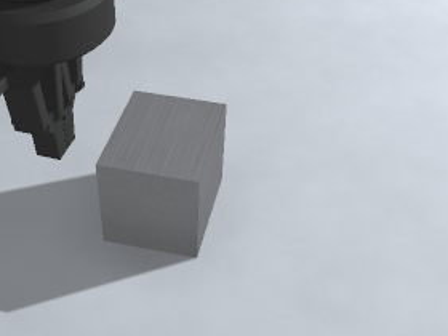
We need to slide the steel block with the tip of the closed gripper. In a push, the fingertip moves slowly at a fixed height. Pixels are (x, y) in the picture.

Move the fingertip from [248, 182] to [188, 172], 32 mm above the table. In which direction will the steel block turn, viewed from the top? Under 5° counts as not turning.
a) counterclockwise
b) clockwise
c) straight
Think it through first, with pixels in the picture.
In the picture, it goes mostly left.
The center of mass is at [164, 172].
The push's line passes through the center of mass.
Pushing left, through the center of mass, slides it with almost no turn.
Answer: c
